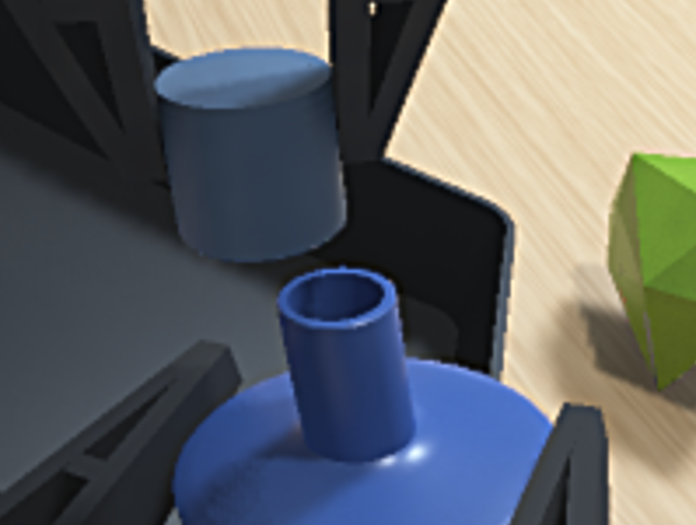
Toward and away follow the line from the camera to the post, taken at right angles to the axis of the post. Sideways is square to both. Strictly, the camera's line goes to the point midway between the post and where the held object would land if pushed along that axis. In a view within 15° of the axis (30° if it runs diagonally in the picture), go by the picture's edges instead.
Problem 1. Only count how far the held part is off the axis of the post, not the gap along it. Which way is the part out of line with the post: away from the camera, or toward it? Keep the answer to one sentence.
It is out of line toward the camera.

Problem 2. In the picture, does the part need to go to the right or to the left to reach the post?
It needs to go to the right.

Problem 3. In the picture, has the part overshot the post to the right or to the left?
It has overshot to the left.

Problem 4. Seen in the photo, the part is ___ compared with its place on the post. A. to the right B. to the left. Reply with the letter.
B
